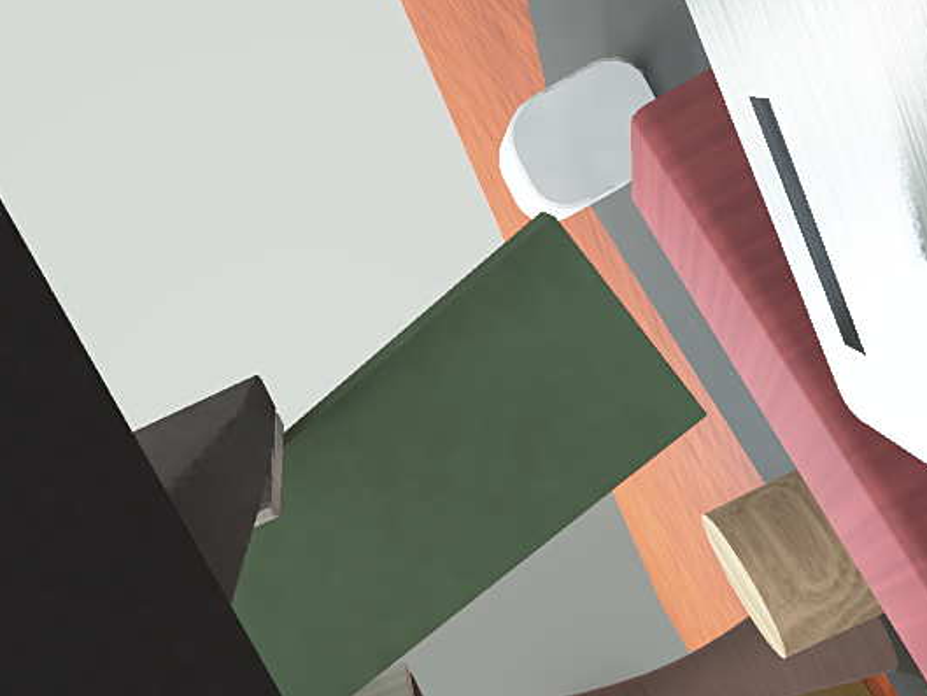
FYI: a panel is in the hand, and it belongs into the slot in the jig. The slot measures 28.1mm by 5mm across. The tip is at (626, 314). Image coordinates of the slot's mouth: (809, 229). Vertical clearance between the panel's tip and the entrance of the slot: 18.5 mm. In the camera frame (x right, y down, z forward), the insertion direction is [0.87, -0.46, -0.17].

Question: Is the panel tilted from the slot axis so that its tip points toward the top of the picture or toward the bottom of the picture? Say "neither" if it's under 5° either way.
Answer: up
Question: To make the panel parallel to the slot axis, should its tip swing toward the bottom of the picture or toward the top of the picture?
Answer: down
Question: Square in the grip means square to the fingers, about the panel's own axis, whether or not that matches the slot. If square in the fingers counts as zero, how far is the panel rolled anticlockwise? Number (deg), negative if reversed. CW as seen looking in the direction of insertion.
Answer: 1
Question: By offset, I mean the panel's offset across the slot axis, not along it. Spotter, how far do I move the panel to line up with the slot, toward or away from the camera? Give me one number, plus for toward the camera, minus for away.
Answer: +2.9 mm
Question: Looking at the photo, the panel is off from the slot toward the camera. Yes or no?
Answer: No
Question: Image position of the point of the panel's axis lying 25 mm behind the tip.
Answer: (439, 468)
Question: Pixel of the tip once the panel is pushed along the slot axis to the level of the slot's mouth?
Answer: (796, 224)
